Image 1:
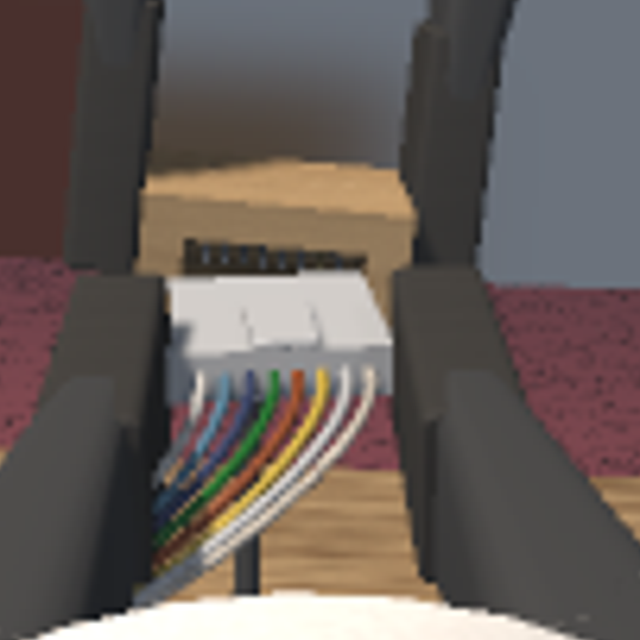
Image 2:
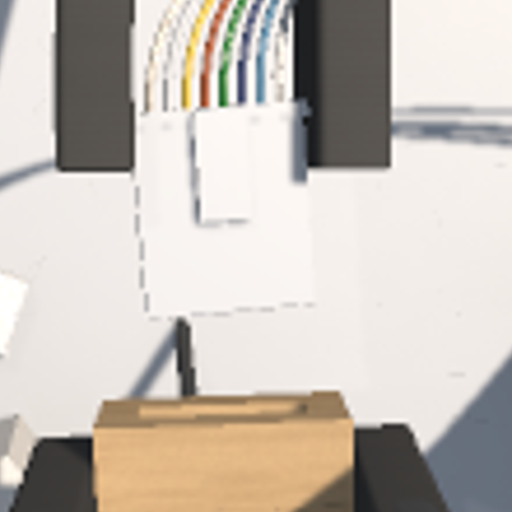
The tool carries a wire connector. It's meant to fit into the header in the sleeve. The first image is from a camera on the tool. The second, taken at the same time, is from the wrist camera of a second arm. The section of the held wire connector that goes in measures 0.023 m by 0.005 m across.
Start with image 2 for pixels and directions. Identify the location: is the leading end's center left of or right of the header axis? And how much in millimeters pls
Right, 1.6 mm

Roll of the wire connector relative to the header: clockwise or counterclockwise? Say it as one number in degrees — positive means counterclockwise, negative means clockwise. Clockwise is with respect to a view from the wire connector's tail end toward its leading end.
7
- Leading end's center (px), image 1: [265, 294]
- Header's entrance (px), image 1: [273, 267]
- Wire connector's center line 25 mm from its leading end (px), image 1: [283, 365]
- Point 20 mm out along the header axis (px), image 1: [279, 321]
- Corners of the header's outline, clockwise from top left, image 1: [183, 238], [367, 254], [362, 296], [180, 280]
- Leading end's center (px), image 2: [229, 309]
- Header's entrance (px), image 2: [221, 409]
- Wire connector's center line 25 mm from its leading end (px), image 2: [216, 128]
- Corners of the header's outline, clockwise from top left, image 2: [139, 407], [304, 401], [307, 411], [136, 417]
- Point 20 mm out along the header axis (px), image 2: [216, 268]
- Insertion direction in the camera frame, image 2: [0.03, 0.99, 0.13]
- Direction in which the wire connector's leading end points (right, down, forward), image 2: [0.07, 0.98, 0.17]
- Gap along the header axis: 14.4 mm
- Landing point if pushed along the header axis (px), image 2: [233, 411]
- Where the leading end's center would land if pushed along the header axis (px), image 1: [262, 257]
